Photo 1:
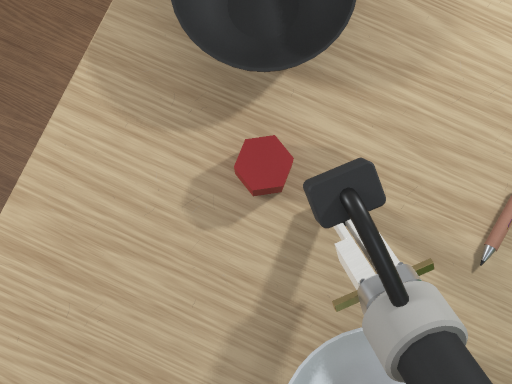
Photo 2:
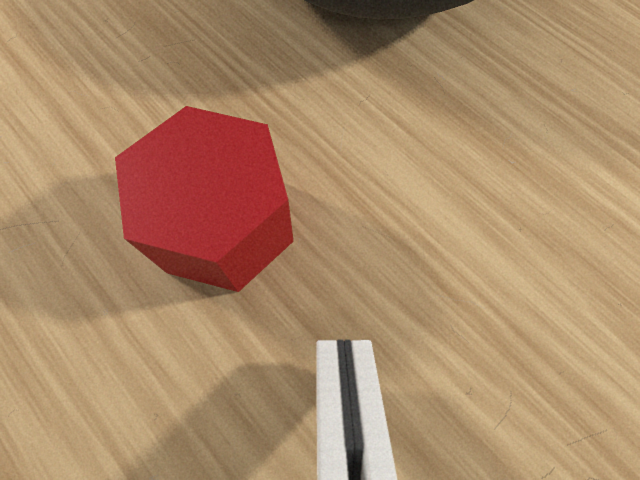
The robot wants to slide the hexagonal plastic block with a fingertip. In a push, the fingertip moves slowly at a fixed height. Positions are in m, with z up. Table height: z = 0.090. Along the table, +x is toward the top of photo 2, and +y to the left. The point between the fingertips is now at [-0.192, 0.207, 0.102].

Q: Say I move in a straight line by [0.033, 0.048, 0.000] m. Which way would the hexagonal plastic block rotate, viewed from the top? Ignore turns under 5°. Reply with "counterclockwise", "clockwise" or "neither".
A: clockwise
